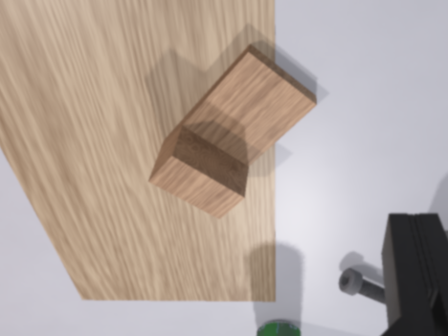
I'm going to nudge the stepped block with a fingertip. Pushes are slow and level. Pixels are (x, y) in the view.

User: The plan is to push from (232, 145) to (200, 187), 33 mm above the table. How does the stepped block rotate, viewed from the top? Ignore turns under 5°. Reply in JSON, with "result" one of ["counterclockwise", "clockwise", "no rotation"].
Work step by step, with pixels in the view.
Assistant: In the view, it goes mostly down.
The center of mass is at (220, 146). Projected to the push's height, it's at (217, 161).
The push's line passes through the center of mass.
Pushing down, through the center of mass, slides it with almost no turn.
Answer: {"result": "no rotation"}
